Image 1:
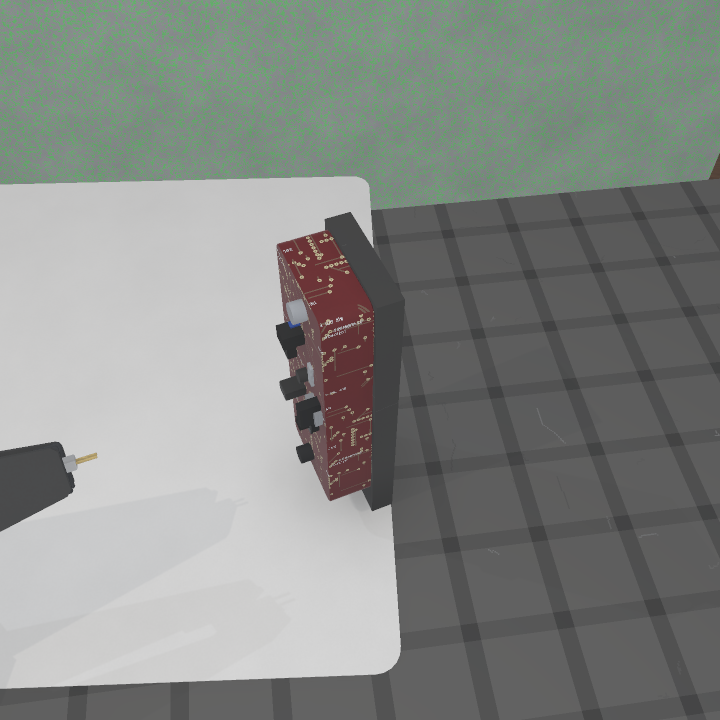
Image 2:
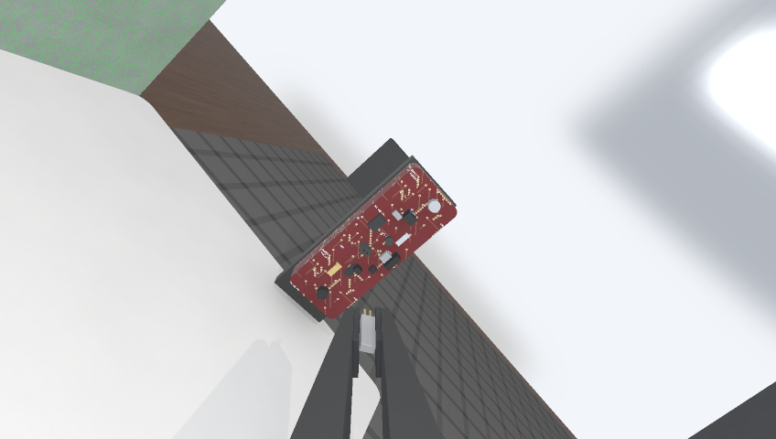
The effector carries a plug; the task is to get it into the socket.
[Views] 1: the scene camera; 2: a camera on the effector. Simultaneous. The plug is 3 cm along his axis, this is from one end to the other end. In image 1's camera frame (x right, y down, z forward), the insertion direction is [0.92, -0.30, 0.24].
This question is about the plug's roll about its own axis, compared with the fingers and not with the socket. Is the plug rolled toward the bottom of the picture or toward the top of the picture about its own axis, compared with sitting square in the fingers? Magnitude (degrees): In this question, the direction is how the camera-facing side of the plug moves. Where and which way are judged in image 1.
Unclear from this view: somewhere between 10° down and 51° down. I'd look again from closer, or from another side.
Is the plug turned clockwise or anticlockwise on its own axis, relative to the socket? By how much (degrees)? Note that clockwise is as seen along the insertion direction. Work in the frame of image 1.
Can't tell exactly from this view: somewhere between 24° anticlockwise and 64° anticlockwise. I'd look again from closer, or from another side.
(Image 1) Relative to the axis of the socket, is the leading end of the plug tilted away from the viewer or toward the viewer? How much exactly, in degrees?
0°
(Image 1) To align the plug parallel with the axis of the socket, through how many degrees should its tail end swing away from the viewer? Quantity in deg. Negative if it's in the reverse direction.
0
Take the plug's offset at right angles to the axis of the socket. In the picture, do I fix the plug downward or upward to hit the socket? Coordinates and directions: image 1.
Fix it upward in the picture.
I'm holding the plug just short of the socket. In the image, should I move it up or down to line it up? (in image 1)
up
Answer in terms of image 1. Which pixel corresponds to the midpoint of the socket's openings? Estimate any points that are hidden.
(282, 391)
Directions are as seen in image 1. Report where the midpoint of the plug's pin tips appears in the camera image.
(97, 455)
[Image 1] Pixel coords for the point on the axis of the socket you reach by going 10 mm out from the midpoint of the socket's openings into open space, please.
(256, 399)
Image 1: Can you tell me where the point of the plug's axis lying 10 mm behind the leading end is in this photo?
(68, 464)
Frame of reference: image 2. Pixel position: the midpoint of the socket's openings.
(365, 251)
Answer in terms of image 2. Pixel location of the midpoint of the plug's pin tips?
(367, 310)
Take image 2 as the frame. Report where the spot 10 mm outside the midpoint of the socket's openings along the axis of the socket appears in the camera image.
(365, 258)
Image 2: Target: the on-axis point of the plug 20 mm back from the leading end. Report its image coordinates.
(367, 334)
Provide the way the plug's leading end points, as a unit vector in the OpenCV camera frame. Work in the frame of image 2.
[-0.05, -0.28, 0.96]
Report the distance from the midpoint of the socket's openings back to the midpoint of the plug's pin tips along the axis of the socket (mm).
69.6 mm
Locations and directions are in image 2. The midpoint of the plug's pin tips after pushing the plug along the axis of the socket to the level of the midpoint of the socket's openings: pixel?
(367, 253)
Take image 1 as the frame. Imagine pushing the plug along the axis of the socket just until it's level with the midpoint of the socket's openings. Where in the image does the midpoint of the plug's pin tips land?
(283, 393)
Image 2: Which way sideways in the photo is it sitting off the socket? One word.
right
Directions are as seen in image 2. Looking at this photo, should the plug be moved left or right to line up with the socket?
It should be moved left.
